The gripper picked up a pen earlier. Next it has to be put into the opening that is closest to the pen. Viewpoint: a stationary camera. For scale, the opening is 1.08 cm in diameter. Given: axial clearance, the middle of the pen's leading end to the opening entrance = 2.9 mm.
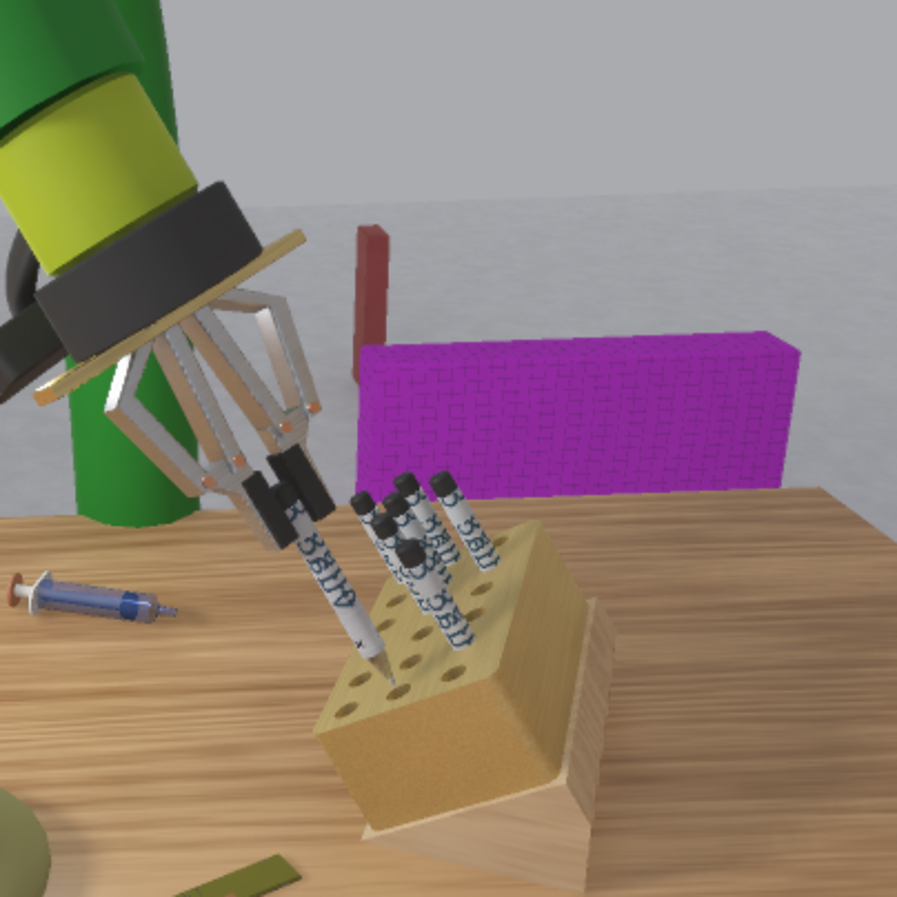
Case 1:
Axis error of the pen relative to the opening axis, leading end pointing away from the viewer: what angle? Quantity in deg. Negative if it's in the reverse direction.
0

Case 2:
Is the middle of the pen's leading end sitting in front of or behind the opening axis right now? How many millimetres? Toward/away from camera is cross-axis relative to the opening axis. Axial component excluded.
Hard to tell from this view: somewhere between 3 mm in front and 7 mm behind. I'd look again from closer, or from another side.
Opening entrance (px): (398, 692)
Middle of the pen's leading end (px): (395, 686)
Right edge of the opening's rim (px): (410, 685)
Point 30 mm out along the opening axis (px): (359, 627)
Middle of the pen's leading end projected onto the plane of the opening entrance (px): (398, 692)
